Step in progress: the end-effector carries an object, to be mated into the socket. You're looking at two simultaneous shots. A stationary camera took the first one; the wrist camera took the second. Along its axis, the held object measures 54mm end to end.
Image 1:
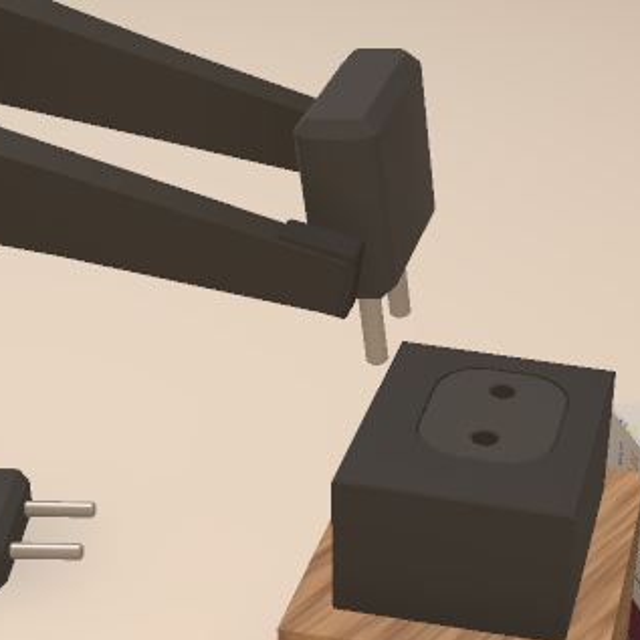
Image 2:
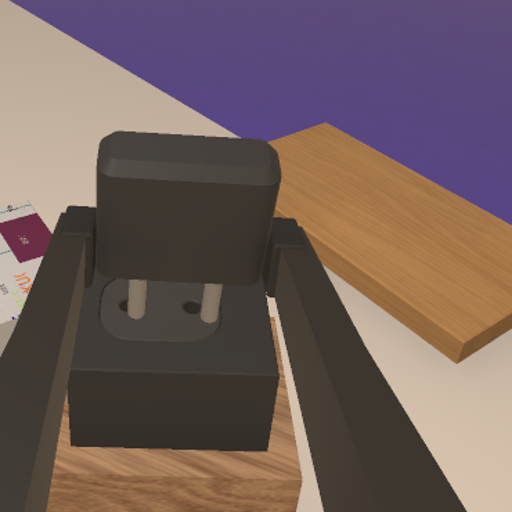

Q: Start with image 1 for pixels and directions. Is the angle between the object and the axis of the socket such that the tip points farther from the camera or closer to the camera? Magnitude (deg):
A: farther, 0.6°
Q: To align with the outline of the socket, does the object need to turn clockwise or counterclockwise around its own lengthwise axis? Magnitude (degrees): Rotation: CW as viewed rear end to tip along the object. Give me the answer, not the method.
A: 0.0°
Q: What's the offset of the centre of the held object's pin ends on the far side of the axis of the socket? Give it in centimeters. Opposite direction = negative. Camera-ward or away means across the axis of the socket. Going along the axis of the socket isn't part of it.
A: 0.2
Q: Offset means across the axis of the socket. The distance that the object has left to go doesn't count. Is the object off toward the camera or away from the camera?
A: away from the camera
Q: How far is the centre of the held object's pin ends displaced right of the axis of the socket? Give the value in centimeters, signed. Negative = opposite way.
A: -2.2
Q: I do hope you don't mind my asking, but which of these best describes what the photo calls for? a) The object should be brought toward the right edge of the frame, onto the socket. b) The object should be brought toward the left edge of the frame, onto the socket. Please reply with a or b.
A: a
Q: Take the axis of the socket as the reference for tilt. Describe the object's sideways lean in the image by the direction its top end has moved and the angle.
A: Left, 6.6°
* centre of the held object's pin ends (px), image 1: (389, 336)
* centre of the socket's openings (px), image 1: (494, 413)
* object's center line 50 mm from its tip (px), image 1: (360, 103)
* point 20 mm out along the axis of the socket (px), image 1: (498, 329)
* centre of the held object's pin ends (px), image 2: (172, 315)
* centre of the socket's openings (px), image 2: (160, 305)
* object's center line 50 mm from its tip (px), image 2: (188, 164)
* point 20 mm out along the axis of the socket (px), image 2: (162, 252)
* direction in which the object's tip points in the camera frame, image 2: [-0.06, 0.78, 0.62]
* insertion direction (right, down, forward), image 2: [-0.03, 0.85, 0.53]
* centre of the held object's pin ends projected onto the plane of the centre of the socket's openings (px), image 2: (170, 360)
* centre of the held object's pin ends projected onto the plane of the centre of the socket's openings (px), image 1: (388, 405)
